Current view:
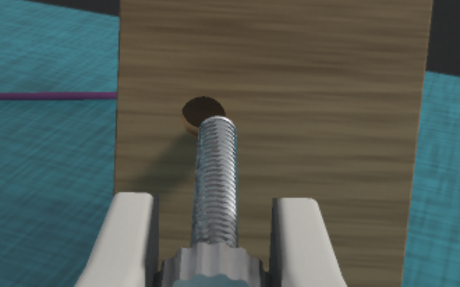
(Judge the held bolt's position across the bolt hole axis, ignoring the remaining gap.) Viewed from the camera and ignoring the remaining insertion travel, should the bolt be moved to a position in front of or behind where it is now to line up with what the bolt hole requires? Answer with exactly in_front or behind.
in_front
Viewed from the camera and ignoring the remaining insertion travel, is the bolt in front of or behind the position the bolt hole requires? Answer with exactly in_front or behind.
behind
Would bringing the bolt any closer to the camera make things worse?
No
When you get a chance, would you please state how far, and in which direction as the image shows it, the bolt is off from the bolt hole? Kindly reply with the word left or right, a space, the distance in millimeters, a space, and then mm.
right 3 mm
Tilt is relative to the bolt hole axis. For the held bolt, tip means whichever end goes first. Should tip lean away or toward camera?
away
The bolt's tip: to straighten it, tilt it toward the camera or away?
Away, by 8°.
